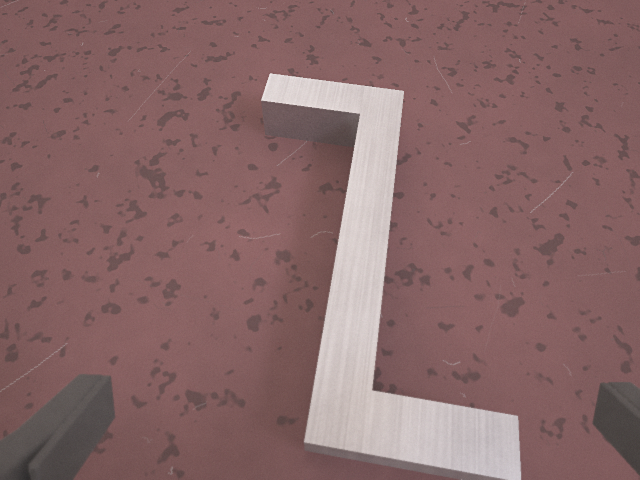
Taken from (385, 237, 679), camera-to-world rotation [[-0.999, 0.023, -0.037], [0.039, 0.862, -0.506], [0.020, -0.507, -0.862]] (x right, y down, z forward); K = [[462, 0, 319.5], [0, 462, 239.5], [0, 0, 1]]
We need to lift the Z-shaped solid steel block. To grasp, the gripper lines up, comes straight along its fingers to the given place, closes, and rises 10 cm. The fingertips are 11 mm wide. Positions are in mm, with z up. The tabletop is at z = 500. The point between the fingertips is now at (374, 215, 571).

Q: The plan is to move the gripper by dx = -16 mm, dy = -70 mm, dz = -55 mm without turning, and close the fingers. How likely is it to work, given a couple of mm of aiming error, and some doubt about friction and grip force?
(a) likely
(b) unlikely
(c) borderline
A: a
